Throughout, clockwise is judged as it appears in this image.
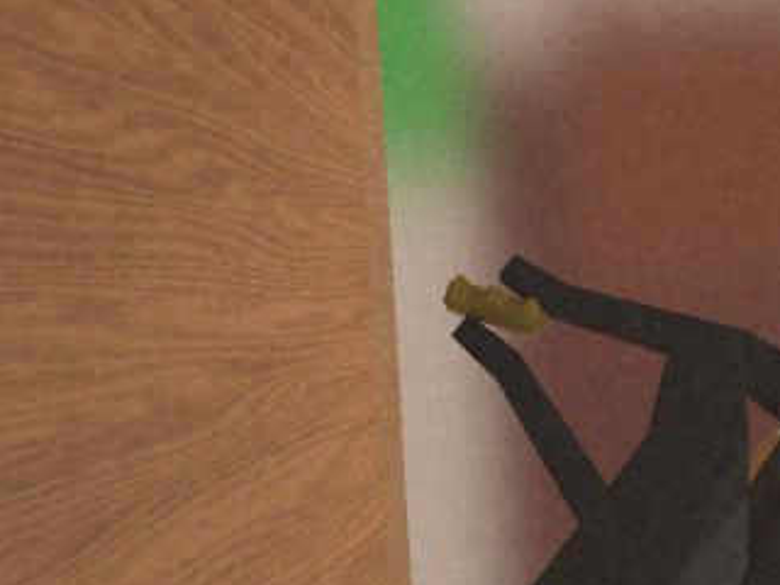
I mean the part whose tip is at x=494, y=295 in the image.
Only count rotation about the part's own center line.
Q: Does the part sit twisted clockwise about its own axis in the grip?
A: No
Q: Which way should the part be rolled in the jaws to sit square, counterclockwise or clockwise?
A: Clockwise
